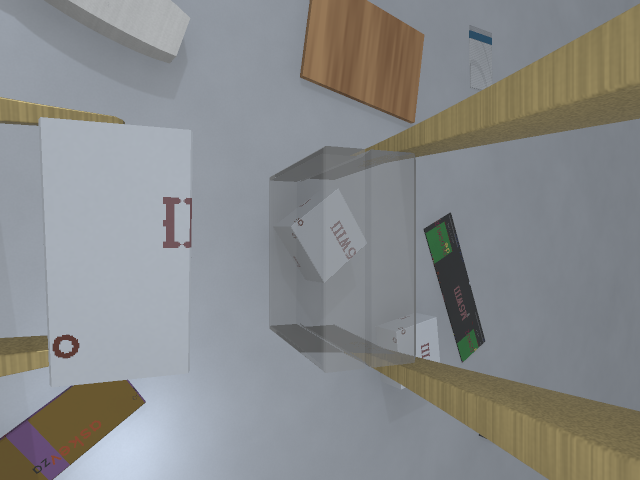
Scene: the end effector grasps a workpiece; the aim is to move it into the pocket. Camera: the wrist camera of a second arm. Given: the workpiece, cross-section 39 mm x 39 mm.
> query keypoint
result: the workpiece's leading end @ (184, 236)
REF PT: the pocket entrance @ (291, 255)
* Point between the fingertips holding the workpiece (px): (127, 237)
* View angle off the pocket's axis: 73 deg
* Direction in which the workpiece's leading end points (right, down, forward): [0.94, 0.00, 0.35]
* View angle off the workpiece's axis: 87 deg
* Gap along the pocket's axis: 28.5 mm
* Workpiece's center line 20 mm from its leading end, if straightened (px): (69, 236)
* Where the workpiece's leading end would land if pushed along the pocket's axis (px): (318, 237)
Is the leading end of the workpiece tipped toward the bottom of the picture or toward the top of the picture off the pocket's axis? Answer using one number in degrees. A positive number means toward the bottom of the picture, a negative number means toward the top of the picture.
0
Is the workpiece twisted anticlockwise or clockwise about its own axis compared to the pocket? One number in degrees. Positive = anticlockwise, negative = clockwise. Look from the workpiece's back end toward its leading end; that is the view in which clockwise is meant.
-10
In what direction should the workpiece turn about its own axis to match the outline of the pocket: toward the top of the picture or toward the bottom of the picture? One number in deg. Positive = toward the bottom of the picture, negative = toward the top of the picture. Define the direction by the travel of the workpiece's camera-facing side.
-10
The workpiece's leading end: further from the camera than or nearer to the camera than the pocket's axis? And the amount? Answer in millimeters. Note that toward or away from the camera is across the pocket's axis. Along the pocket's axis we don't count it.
Nearer, 21.1 mm
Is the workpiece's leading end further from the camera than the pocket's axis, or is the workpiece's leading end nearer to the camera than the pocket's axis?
Nearer
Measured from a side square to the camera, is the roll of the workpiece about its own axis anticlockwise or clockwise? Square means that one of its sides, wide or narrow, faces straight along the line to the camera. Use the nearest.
Clockwise
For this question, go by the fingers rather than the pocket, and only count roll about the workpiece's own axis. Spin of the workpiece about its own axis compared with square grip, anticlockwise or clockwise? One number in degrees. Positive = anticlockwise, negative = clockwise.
0
